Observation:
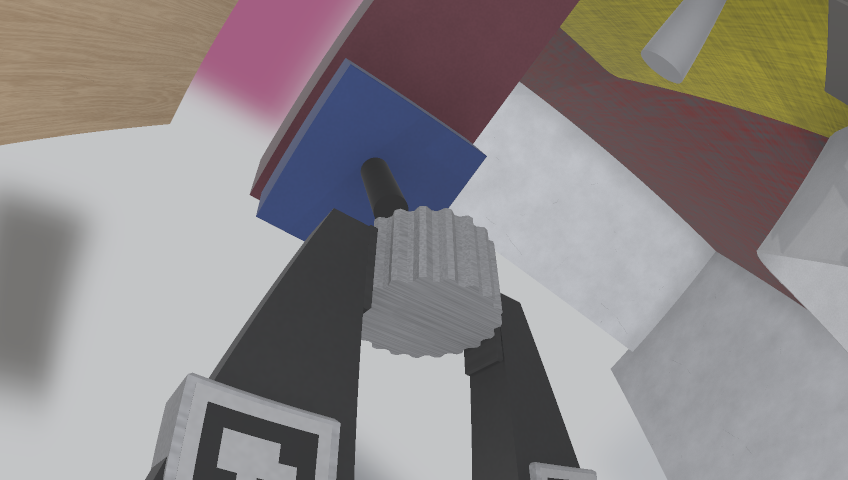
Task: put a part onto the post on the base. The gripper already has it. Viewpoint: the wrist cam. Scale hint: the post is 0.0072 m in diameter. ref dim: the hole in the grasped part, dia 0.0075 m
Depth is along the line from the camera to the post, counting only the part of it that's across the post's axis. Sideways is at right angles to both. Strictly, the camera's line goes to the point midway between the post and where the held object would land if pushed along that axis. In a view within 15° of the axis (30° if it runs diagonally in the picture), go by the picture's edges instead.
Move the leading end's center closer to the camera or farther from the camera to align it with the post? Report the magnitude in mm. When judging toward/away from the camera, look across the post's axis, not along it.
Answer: closer, 2 mm
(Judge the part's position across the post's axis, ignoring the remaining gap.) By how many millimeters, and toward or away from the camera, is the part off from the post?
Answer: 2 mm away from the camera.
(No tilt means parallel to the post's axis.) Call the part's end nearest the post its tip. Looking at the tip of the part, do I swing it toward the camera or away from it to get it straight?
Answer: Away
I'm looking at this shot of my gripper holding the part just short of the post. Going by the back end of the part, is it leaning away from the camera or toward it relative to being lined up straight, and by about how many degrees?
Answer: Away from the camera, 16°
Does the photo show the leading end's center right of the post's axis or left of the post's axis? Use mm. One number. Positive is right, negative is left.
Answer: 2
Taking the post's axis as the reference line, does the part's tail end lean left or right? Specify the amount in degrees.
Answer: left, 19°
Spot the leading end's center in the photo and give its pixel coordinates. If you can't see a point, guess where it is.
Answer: (424,255)
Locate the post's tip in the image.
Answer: (391,210)
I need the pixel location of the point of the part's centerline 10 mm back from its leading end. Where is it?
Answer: (425,304)
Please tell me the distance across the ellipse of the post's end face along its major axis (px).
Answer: 35 px
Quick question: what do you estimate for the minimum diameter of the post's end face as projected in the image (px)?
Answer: 32 px
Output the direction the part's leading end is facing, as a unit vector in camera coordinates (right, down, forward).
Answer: [0.00, -0.75, 0.66]
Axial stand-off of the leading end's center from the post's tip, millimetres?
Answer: 17 mm
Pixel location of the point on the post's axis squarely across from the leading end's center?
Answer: (407,251)
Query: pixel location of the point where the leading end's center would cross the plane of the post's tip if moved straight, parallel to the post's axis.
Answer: (405,214)
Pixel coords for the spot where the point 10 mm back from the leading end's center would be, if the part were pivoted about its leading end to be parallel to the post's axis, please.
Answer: (439,286)
